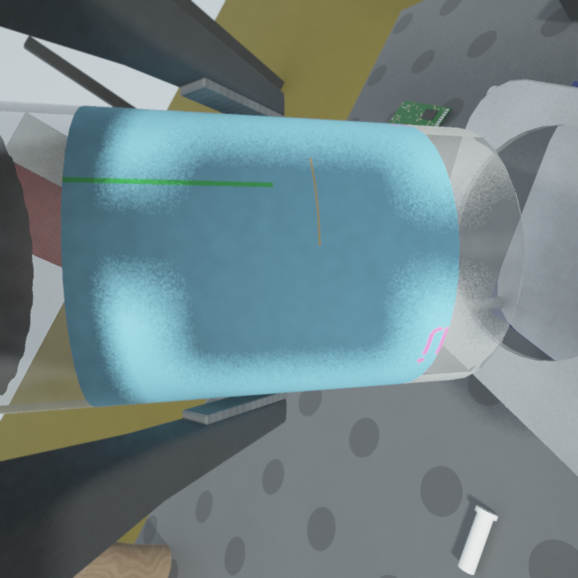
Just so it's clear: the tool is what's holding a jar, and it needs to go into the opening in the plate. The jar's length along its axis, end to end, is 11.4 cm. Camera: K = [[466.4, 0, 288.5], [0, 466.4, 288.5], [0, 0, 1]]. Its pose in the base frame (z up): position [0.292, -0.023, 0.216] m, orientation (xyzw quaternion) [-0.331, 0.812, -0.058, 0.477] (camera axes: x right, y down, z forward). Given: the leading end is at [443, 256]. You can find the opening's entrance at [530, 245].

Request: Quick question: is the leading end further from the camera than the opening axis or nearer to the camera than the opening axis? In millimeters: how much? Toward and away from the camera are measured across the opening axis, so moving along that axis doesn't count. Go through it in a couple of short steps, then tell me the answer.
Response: Leading end at [443, 256], opening at [530, 245]
Gap along the axis ≈ 28.5 mm
Pushed straight in, it lands at [528, 254]
Its miss has a component of 1.8 px further from the camera
Scale that way ≈ 3.06 px/mm
Offset = 1.8 / 3.06 = 0.6 mm
=> further, 0.6 mm
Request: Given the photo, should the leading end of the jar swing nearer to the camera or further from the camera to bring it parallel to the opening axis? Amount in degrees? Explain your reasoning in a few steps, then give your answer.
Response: Leading end at [443, 256]
50 mm back along its center line: [246, 258]
If it were straight, that would be at [252, 260]
The difference has a component of 8.1 px further from the camera
At about 1.23 px/mm, that's 8.1 / 1.23 = 6.6 mm
Its back end leans asin(6.6 / 50) = 8° that way, so its leading end points nearer to the camera
=> further, 8°
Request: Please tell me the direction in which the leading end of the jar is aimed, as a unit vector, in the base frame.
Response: [-0.12, -0.55, -0.83]
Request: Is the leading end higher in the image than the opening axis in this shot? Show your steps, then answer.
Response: Leading end at [443, 256], opening at [530, 245]
Gap along the axis ≈ 28.5 mm
Pushed straight in, it lands at [528, 254]
Its miss has a component of 8.1 px toward the bottom of the picture
Scale that way ≈ 3.68 px/mm
Offset = 8.1 / 3.68 = 2.2 mm
=> no
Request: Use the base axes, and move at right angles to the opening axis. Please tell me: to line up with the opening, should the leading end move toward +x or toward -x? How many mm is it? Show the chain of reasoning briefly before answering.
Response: Move toward the bottom of the picture ≈ -2.2 mm, along [-0.43, 0.78, -0.46]
Move further from the camera ≈ -0.6 mm, along [0.90, 0.37, -0.22]
x: -2.2 × -0.43 + -0.6 × 0.9 = 0.4 mm
=> +x, 0.4 mm
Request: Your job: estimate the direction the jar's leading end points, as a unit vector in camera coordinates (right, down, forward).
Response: [0.97, -0.02, 0.22]
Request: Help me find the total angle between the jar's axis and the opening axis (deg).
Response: 8°
